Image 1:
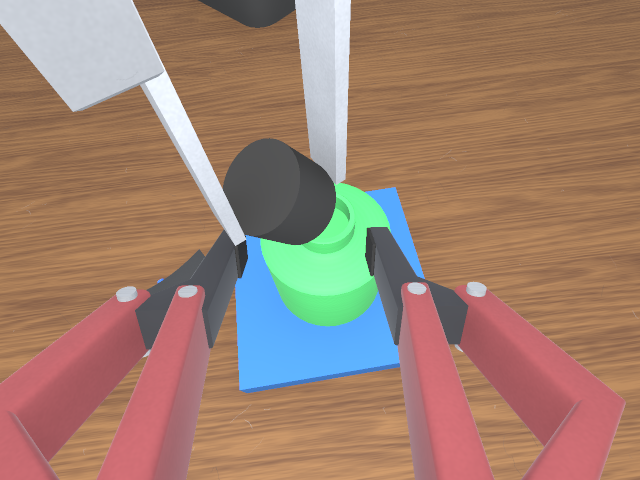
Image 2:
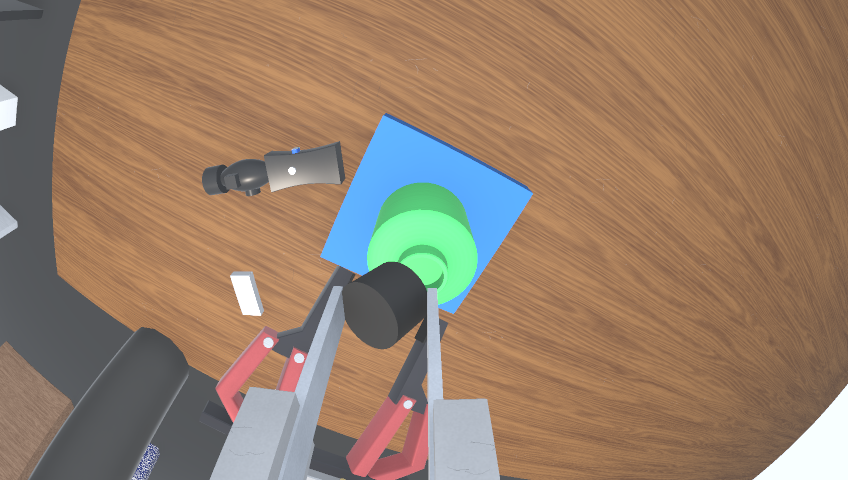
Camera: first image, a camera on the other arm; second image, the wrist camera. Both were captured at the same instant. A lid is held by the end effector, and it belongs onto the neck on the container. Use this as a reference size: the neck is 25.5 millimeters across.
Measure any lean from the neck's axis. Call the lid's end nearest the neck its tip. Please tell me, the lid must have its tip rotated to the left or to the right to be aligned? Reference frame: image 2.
To the left.

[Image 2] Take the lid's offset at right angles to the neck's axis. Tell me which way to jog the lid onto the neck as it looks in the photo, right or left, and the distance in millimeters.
Right, 9.6 millimeters

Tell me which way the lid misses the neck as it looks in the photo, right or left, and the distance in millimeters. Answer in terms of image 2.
Left, 9.6 millimeters

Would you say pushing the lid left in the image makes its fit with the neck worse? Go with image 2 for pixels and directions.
Yes
